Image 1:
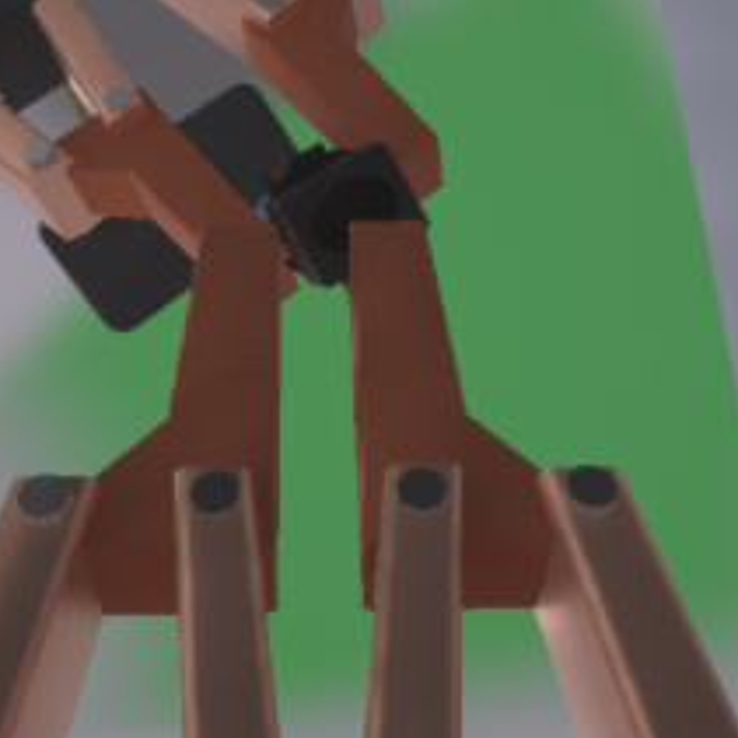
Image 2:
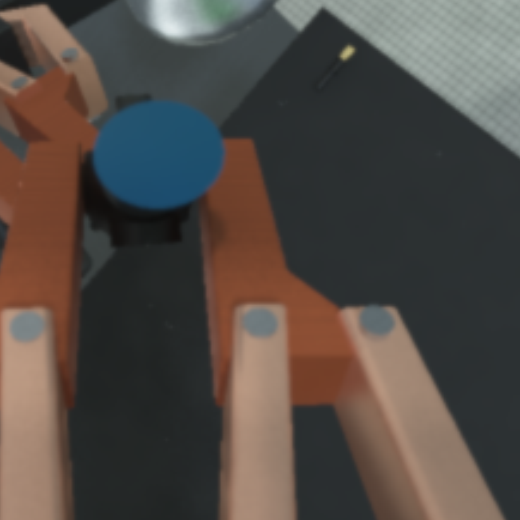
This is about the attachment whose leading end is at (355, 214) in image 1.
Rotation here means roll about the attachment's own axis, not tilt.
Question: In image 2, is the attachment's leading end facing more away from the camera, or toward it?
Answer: away

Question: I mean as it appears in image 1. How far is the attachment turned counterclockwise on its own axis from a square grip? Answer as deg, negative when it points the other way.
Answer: -4
